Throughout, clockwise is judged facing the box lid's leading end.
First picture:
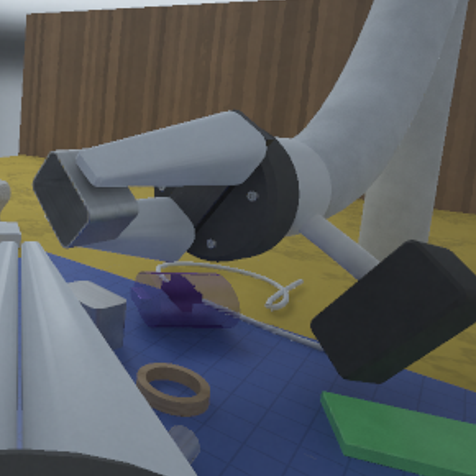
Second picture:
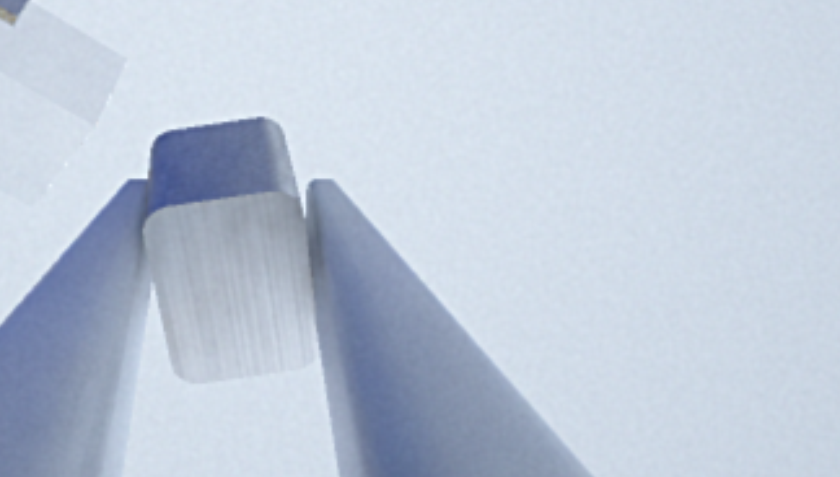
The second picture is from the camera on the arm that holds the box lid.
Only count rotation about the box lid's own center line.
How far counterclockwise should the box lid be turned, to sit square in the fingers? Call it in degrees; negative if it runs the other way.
8
